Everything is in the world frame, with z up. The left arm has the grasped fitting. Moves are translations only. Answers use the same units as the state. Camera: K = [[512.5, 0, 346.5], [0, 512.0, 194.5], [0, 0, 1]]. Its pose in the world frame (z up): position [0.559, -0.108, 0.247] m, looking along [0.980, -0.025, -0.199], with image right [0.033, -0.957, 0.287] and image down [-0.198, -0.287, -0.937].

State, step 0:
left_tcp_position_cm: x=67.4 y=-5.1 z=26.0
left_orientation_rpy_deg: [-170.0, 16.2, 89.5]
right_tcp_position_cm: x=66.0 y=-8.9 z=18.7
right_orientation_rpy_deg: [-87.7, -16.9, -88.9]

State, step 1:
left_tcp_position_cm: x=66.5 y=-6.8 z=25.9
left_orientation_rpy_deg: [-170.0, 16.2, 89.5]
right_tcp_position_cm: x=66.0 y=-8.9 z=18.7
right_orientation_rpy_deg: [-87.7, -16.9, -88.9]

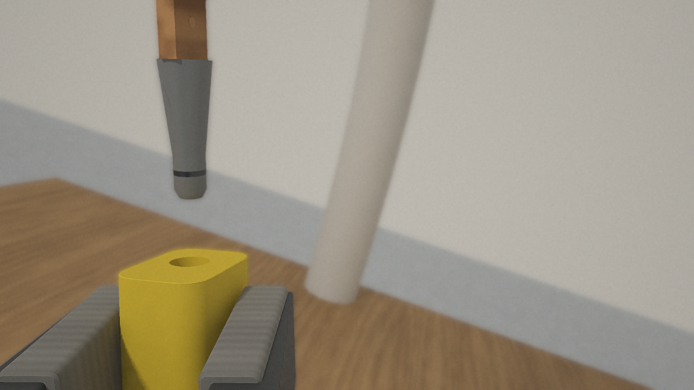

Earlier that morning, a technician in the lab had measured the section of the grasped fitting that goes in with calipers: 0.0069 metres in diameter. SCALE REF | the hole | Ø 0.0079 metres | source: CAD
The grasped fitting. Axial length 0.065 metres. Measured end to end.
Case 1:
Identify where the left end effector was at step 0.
x=67.4 y=-5.1 z=26.0
